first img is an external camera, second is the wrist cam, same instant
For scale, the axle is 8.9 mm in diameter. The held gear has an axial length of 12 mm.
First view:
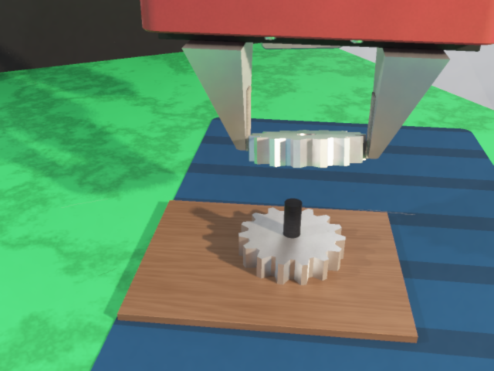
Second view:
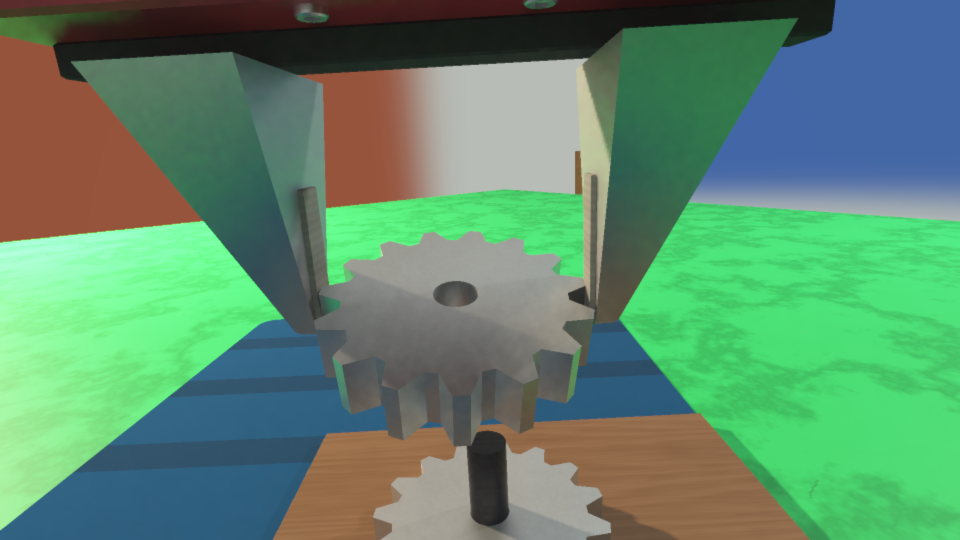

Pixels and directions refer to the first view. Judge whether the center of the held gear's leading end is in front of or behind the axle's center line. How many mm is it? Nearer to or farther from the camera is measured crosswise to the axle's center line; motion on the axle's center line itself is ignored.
In front, 1 mm
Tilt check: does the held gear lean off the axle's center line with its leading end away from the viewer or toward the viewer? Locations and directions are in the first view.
Toward
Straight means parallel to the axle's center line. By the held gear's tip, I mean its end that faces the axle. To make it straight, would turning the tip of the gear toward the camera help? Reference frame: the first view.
No
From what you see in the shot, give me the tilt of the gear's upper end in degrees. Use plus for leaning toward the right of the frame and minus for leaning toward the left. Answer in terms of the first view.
-3°
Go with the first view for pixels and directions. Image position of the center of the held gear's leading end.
[306, 159]
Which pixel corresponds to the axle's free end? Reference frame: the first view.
[293, 202]
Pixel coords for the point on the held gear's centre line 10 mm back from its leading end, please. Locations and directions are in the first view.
[306, 138]
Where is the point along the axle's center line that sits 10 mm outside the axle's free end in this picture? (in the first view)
[294, 184]
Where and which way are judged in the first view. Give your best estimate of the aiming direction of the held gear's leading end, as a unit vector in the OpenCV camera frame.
[0.02, 0.98, 0.18]
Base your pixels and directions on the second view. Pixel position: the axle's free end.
[486, 442]
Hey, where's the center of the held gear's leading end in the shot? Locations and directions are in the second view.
[456, 338]
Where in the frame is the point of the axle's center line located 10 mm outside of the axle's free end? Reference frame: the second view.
[483, 401]
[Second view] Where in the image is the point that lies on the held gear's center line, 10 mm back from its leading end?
[455, 300]
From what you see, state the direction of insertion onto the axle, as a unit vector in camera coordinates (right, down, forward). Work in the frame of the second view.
[0.05, 0.97, 0.24]
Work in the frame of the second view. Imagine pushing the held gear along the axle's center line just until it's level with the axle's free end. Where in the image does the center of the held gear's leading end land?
[463, 440]
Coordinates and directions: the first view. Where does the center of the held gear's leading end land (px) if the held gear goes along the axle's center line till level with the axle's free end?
[303, 204]
